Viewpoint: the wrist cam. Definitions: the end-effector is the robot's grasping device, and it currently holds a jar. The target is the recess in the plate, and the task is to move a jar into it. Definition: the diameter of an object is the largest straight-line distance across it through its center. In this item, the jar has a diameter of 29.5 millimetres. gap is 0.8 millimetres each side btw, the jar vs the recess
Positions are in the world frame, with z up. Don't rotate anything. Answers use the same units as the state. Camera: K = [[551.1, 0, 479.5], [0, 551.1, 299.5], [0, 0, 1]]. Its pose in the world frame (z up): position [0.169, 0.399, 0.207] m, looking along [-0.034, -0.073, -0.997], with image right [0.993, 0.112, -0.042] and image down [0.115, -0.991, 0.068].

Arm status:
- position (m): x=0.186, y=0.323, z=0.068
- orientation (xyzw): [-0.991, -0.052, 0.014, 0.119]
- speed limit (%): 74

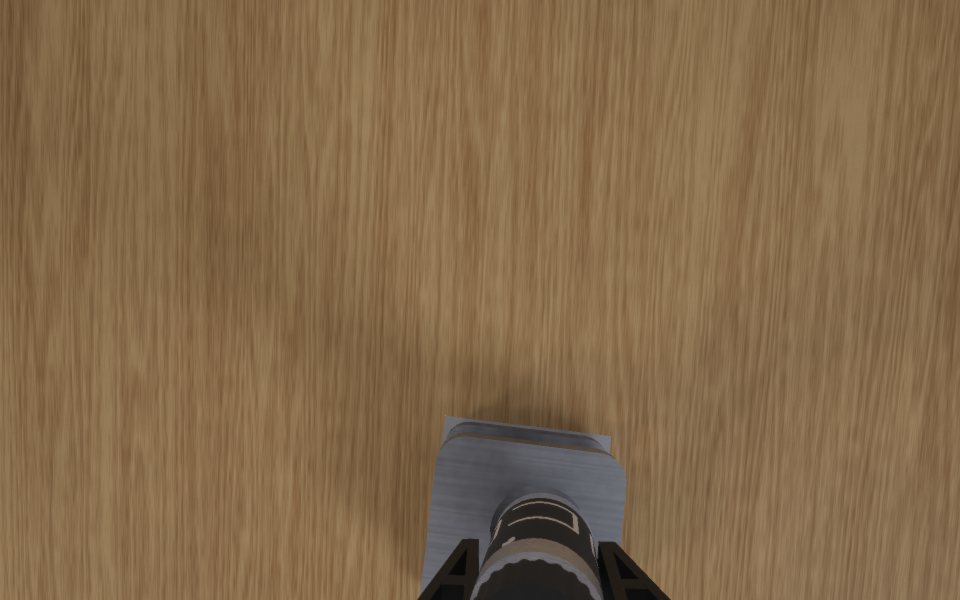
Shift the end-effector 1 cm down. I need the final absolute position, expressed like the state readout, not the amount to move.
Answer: x=0.186, y=0.323, z=0.058
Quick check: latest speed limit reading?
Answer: 74%
